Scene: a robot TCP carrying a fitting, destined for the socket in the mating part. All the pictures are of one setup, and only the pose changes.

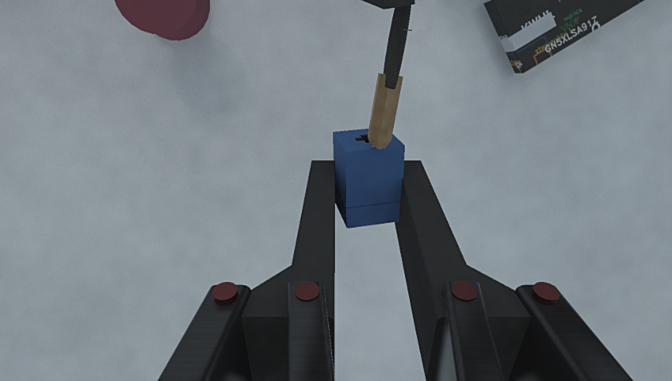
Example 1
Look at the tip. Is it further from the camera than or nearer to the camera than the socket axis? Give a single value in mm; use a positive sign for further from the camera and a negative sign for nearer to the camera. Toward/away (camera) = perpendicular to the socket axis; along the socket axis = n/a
-8.0

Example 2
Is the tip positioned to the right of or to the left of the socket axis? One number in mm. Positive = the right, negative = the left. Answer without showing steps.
2.9

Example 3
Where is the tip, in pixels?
(377, 147)

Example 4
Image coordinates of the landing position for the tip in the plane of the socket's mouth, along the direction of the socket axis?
(377, 148)

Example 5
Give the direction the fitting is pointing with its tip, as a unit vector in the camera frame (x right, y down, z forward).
[-0.14, 0.93, 0.34]

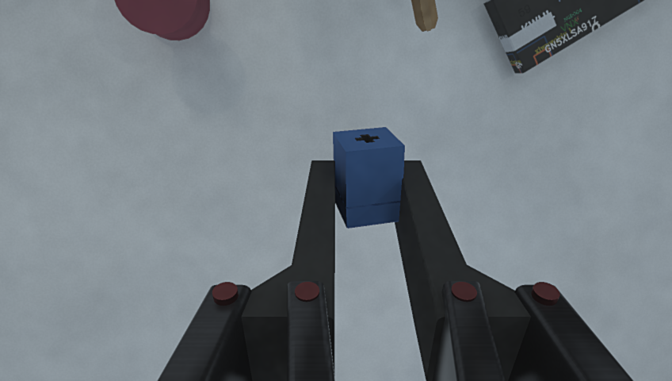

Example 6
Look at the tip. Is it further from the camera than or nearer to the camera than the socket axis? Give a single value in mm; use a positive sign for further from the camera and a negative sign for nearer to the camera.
13.8

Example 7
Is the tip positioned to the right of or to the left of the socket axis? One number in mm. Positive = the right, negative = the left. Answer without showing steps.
15.6

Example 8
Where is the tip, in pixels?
(428, 29)

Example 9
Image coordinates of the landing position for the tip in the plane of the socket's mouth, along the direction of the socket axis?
(421, 124)

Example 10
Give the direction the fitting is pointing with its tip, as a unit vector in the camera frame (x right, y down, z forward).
[0.30, 0.82, 0.49]

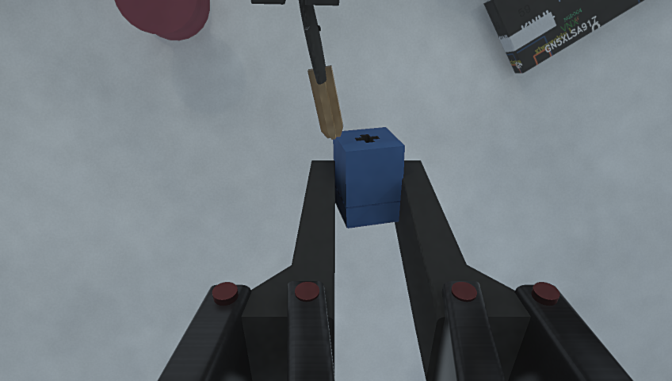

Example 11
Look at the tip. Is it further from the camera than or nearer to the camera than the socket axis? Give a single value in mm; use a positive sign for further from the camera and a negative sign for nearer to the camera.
-4.8

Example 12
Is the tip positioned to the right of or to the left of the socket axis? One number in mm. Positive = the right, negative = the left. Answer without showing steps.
-9.1

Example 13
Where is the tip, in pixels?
(334, 136)

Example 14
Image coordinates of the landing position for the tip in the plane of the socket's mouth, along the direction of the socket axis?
(334, 144)

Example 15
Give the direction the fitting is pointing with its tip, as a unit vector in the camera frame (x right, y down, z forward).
[0.19, 0.86, 0.48]

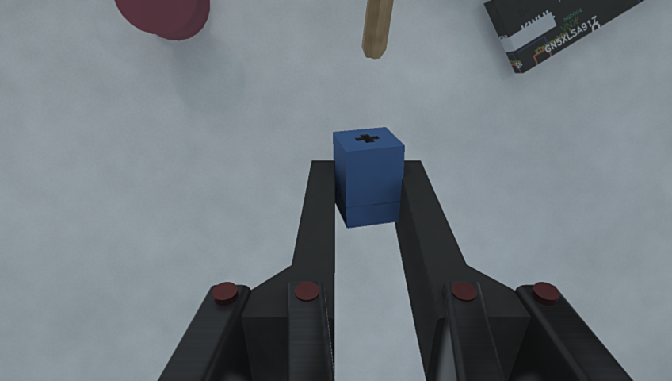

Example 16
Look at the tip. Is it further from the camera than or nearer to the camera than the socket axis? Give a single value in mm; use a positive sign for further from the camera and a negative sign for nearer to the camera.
-1.7

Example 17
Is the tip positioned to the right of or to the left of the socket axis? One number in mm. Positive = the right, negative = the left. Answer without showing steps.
1.1

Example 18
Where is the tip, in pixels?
(372, 57)

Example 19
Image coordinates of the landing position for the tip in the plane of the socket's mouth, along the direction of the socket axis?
(371, 140)

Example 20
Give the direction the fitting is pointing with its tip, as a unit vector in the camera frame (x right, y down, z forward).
[-0.11, 0.90, 0.43]
